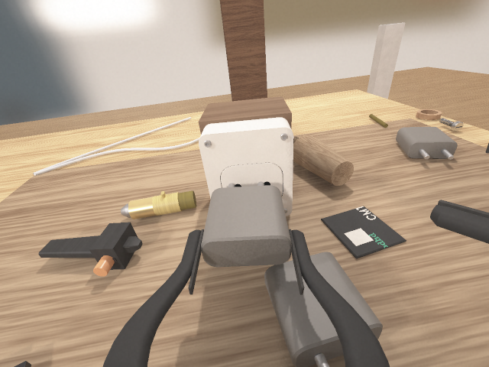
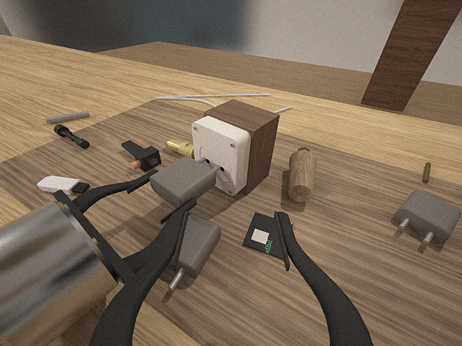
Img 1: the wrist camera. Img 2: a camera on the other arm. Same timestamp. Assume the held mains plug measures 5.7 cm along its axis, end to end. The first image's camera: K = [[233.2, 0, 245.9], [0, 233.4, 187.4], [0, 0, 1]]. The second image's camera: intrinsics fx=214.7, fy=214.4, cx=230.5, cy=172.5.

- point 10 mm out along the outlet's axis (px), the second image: (207, 169)
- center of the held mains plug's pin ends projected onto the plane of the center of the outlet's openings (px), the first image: (246, 184)
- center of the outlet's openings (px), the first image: (252, 185)
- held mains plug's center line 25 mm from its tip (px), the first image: (246, 208)
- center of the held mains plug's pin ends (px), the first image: (246, 184)
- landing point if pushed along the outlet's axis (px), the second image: (211, 162)
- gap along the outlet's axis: 0.2 mm
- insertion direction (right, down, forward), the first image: [0.00, -0.55, 0.83]

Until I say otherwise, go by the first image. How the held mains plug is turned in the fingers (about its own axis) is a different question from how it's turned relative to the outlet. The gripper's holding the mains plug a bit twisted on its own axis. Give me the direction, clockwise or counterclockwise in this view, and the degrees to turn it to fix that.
Clockwise, 3.4°

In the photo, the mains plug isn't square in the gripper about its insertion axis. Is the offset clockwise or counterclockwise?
Counterclockwise
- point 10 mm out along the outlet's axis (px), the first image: (252, 194)
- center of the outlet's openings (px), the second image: (214, 165)
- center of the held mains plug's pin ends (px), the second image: (211, 162)
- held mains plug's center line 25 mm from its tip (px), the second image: (193, 174)
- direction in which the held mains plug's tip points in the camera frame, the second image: [0.62, -0.49, 0.61]
